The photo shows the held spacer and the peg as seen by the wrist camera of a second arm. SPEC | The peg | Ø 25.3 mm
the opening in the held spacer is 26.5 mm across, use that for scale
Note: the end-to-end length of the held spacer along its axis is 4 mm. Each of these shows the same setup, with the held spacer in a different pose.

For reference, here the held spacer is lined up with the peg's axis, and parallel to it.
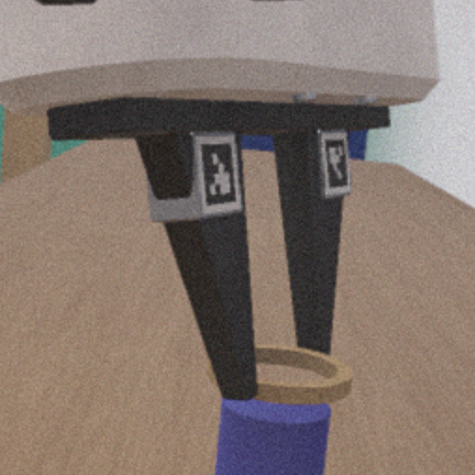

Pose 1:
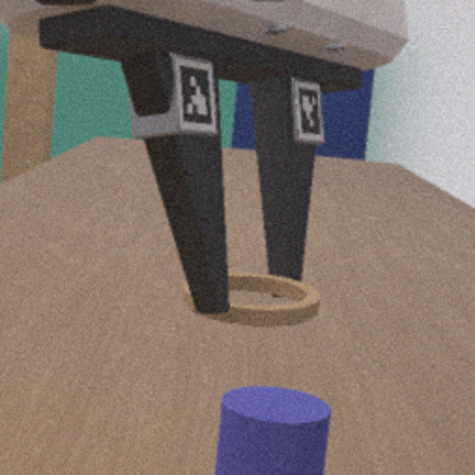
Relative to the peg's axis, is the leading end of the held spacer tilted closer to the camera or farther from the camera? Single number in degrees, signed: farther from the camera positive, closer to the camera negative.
3
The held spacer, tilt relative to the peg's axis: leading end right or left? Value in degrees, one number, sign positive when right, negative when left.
1
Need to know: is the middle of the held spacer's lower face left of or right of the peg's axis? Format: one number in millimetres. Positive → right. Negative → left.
-8.3
